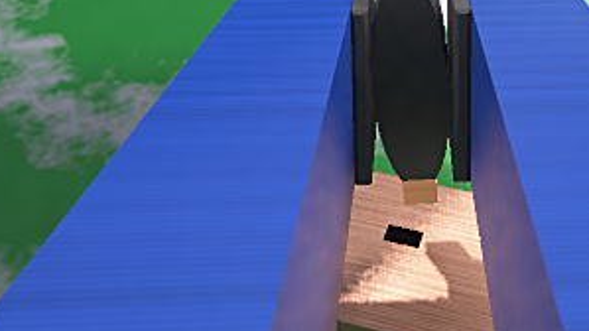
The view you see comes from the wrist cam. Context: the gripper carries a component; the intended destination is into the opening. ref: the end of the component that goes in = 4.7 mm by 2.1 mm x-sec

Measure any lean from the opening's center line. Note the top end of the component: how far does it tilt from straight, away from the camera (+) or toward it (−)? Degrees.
2°
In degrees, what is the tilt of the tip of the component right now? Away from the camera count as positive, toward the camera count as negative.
-2°
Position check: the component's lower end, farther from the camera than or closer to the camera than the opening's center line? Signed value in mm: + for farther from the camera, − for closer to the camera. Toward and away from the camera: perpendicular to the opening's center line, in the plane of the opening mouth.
2.0
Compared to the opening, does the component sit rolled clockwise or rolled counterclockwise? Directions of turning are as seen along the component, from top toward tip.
Counterclockwise
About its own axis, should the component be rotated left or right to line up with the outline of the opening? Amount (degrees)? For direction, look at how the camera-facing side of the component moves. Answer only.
17 degrees left
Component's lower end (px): (421, 198)
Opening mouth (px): (403, 236)
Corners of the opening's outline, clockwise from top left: (388, 224), (424, 232), (418, 248), (382, 240)
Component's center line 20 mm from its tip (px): (413, 96)
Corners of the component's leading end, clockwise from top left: (404, 193), (437, 191), (438, 203), (404, 205)
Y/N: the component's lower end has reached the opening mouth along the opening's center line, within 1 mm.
No
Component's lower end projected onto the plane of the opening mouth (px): (421, 223)
